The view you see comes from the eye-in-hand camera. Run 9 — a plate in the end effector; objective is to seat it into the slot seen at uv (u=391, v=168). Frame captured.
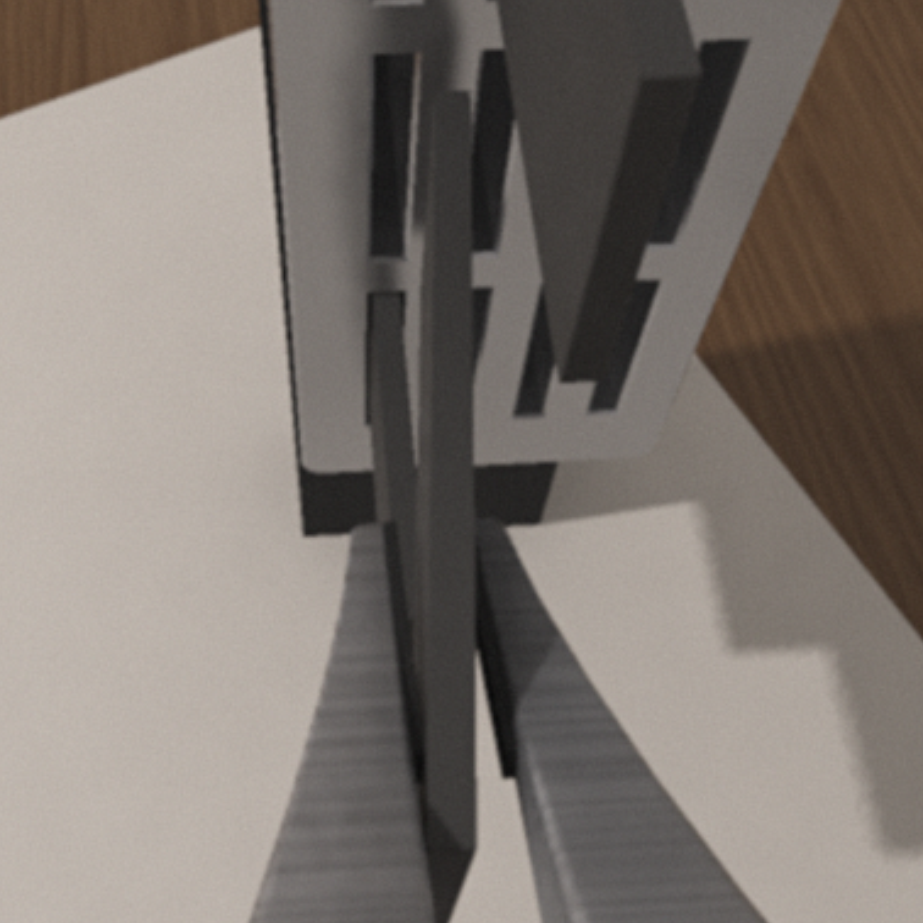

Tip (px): (443, 197)
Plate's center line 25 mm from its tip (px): (441, 366)
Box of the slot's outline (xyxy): [370, 56, 416, 260]
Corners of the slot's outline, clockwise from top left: (374, 57), (416, 56), (404, 258), (370, 260)
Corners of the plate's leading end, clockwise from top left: (434, 88), (470, 89), (449, 285), (420, 285)
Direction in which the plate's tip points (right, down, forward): [0.04, -0.87, 0.50]
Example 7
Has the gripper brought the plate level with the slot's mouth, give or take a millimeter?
No
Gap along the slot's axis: 4.5 mm
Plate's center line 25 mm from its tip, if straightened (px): (463, 367)
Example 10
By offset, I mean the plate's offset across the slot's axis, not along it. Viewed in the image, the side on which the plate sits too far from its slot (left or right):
Right
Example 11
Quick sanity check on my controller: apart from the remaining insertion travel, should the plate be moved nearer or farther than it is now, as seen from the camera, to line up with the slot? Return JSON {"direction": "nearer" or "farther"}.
{"direction": "nearer"}
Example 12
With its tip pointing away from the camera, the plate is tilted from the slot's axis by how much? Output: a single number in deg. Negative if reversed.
1.2
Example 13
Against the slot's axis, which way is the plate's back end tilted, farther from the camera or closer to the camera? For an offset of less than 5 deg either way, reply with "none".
none
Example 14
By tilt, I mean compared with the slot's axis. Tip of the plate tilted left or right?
Right
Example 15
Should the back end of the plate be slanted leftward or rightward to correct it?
It should be slanted rightward.
